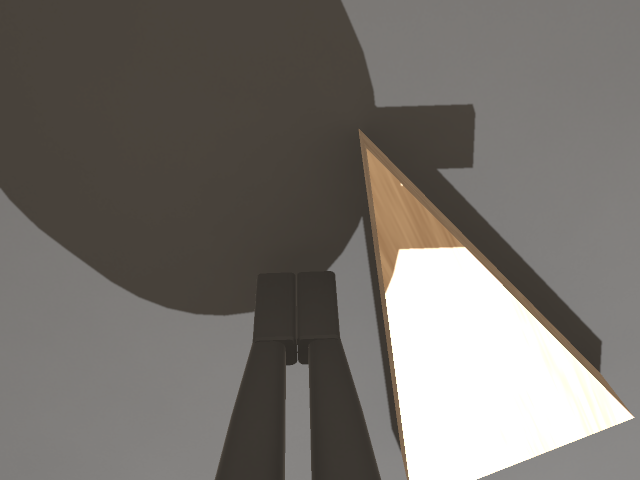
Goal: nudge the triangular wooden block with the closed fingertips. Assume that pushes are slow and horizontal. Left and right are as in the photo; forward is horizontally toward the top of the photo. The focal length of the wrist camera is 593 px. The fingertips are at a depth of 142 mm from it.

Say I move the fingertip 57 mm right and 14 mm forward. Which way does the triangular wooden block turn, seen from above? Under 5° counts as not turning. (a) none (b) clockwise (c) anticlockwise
b

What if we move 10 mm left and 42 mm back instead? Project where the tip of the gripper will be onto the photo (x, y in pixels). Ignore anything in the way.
[261, 425]

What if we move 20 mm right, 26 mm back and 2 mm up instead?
[377, 376]
